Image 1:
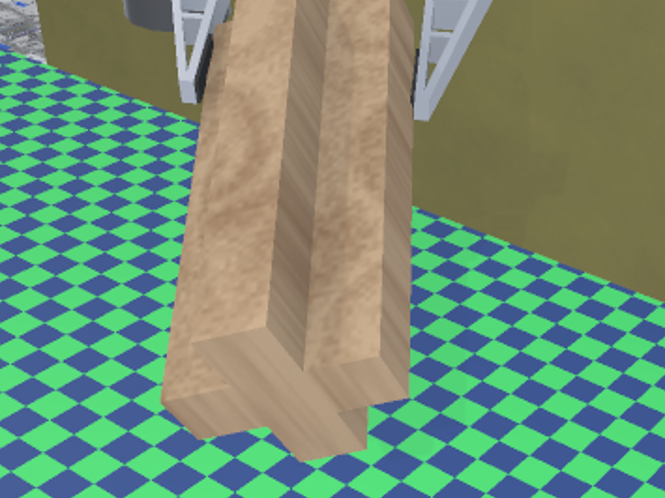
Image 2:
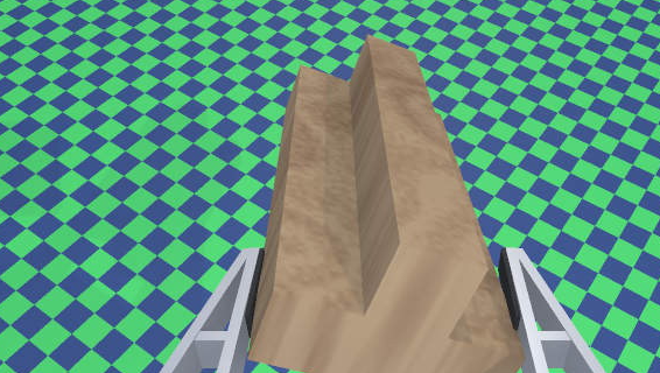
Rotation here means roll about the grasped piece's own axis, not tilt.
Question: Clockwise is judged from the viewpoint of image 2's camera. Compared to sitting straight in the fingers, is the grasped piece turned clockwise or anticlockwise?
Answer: Clockwise
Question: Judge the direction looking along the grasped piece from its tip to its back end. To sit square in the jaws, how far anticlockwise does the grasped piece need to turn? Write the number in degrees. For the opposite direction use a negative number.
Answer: -22
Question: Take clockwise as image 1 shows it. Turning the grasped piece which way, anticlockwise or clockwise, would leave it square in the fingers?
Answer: Clockwise
